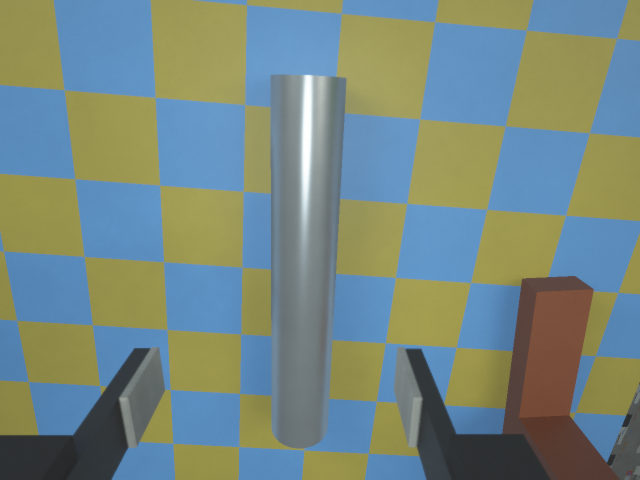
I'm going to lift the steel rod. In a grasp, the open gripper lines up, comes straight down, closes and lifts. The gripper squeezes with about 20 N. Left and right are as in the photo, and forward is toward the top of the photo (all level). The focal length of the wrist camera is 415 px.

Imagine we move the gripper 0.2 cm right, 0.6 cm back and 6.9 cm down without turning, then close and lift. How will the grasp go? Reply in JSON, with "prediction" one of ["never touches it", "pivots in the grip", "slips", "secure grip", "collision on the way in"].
{"prediction": "slips"}
